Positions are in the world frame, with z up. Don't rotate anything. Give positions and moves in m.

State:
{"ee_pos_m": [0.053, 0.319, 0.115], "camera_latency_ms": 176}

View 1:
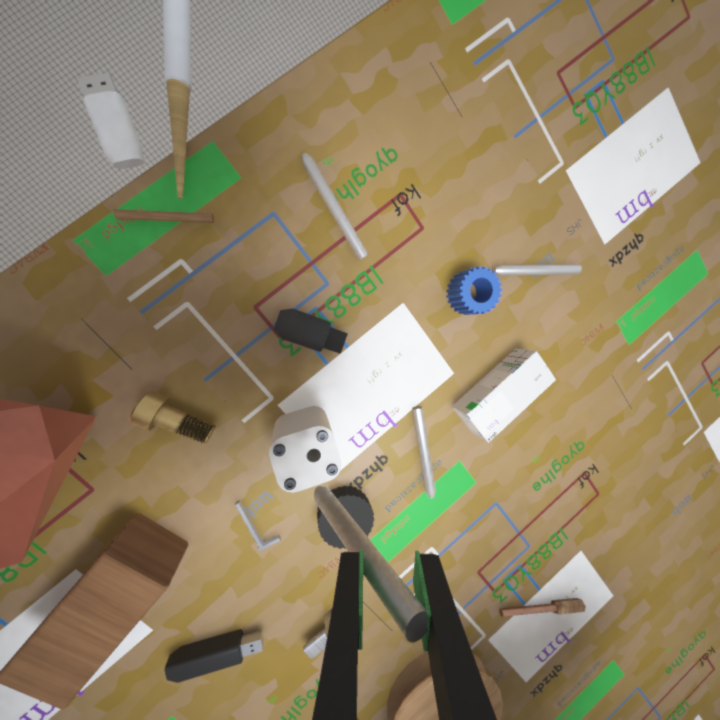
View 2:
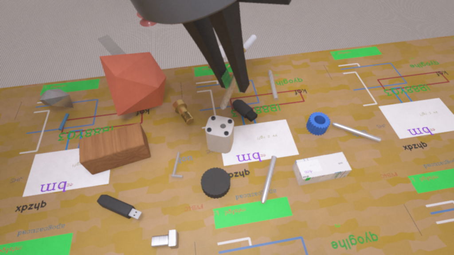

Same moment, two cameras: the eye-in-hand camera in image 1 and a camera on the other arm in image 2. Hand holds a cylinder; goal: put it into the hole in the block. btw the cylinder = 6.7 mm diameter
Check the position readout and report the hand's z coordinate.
0.115 m
